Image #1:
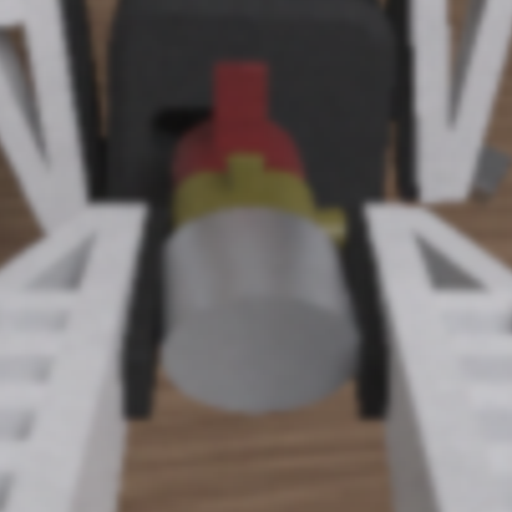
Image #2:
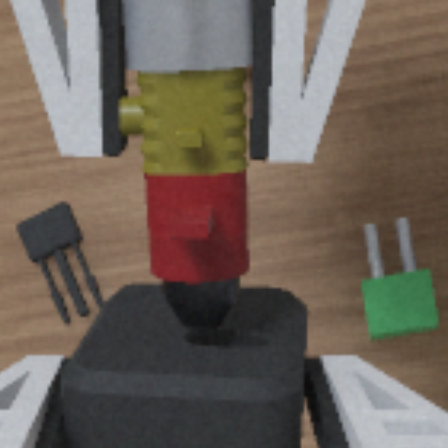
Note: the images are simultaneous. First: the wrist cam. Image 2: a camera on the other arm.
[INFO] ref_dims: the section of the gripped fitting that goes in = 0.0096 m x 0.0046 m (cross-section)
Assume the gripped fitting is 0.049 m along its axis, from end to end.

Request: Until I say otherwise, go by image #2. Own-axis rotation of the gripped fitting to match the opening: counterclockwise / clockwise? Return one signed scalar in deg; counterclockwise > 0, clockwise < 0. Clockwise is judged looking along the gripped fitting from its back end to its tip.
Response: -2
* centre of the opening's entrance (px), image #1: [200, 135]
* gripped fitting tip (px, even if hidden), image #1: [233, 140]
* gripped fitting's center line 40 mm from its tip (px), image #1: [255, 305]
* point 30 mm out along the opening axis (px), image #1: [194, 246]
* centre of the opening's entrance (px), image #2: [228, 337]
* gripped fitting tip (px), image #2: [202, 324]
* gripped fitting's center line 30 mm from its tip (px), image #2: [191, 76]
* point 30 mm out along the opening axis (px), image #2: [231, 92]
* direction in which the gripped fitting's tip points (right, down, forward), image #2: [0.05, 0.92, 0.40]
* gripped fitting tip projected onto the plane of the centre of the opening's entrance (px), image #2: [202, 337]
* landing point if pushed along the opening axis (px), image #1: [233, 135]
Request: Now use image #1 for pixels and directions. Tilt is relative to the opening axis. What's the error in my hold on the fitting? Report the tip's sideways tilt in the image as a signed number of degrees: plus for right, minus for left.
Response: -2°
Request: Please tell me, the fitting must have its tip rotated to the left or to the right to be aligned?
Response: To the right.
